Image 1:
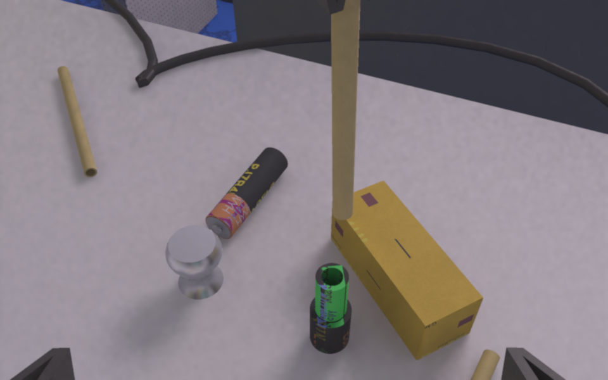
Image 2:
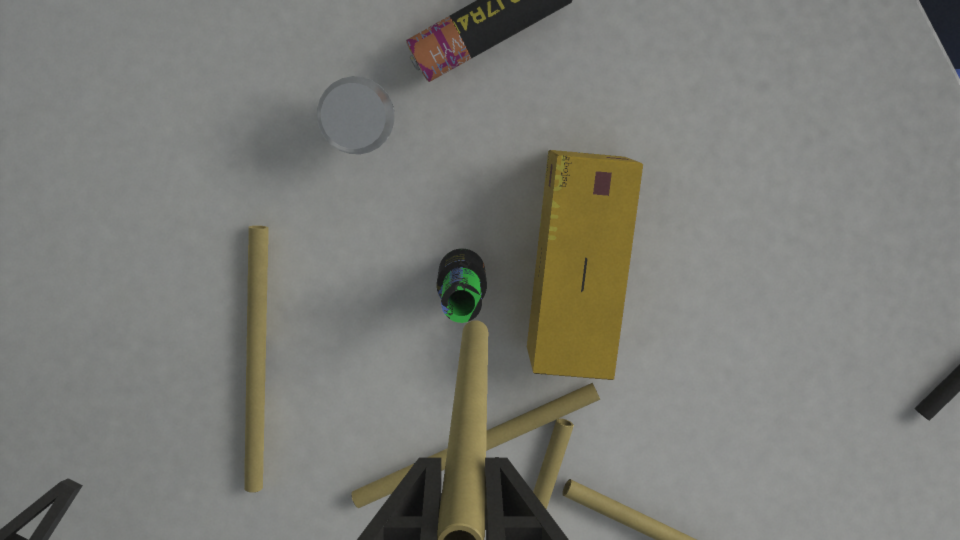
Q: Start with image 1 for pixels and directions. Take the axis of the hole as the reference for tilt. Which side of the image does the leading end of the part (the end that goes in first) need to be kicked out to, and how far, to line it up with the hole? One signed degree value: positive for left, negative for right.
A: 2°
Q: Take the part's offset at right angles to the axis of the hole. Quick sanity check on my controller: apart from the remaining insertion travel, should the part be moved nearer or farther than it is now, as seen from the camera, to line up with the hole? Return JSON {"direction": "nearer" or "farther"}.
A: {"direction": "nearer"}
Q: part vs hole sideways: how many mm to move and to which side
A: 2 mm, left
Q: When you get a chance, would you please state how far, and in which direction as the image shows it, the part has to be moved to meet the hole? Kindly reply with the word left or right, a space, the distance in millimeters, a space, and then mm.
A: left 2 mm
